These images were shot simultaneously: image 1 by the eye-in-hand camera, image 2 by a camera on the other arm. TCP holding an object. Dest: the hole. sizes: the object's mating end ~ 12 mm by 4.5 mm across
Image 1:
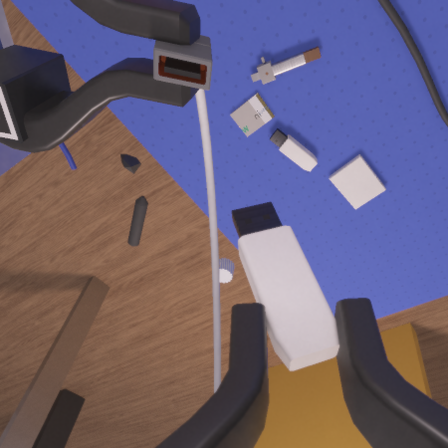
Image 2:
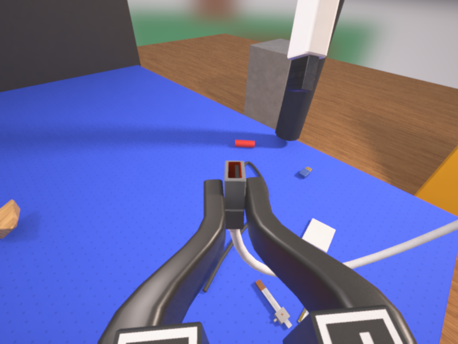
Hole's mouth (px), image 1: (182, 70)
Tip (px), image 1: (251, 210)
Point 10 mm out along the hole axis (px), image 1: (182, 83)
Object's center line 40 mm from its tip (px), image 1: (300, 325)
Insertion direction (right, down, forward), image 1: [-0.16, -0.73, 0.67]
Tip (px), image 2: (298, 90)
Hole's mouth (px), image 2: (234, 169)
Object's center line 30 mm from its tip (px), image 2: (316, 4)
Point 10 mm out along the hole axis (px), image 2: (235, 144)
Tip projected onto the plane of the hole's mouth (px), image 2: (289, 147)
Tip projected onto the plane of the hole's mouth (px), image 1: (244, 168)

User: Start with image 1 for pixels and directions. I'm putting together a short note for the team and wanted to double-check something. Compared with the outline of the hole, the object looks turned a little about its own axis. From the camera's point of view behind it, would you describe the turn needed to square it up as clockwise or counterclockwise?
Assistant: Clockwise

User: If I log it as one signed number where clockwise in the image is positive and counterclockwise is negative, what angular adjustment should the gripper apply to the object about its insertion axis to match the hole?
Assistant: 15°

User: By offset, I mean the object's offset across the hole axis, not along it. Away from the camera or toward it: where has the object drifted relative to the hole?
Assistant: Away from it

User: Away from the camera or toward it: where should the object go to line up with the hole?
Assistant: Toward it

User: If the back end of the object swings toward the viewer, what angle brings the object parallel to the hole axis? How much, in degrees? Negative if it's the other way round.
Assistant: 10

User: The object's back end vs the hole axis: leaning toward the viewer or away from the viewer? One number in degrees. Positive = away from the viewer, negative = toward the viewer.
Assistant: 10

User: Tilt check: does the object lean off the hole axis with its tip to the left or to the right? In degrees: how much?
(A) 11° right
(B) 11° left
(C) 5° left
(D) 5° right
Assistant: B

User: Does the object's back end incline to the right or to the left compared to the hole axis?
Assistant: Right

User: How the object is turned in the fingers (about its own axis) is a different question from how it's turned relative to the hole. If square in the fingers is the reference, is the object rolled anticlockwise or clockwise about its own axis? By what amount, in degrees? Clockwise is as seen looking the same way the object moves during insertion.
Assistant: Clockwise, 2°

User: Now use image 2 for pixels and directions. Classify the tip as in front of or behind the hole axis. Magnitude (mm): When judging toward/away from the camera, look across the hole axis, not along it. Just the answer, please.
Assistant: Behind, 25.3 mm

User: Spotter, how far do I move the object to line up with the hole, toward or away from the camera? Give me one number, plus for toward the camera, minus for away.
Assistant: +25.3 mm
